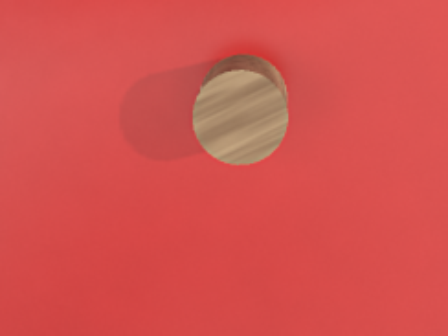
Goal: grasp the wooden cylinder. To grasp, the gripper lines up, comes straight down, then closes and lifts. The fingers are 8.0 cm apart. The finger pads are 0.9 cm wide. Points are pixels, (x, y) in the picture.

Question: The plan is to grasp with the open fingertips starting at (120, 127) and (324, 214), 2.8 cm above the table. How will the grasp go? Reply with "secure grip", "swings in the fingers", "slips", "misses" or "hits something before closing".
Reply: misses
